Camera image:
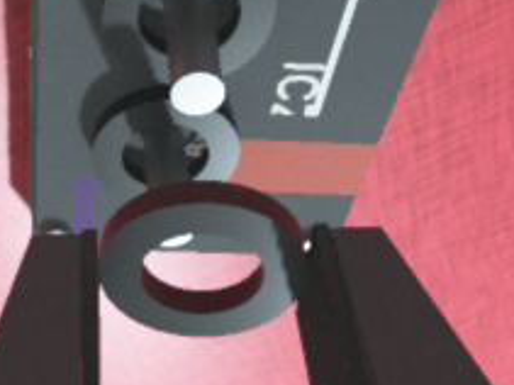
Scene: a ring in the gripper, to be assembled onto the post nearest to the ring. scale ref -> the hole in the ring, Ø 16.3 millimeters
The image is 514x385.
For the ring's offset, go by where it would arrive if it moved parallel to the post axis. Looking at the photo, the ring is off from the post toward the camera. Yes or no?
No
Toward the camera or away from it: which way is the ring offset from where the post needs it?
Away
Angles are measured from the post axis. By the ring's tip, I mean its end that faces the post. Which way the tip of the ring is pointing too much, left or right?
It points too much to the right.
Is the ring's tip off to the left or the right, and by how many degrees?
The right, 5°
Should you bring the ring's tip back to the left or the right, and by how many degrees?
The left, 5°
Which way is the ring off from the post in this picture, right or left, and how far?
Left, 1.7 mm
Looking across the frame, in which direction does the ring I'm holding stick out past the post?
To the left.
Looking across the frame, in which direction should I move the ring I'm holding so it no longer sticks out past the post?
To the right.
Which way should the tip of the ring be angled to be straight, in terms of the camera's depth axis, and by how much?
Toward the camera, 2°
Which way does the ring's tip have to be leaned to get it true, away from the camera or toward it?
Toward
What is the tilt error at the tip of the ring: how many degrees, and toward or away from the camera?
2° away from the camera
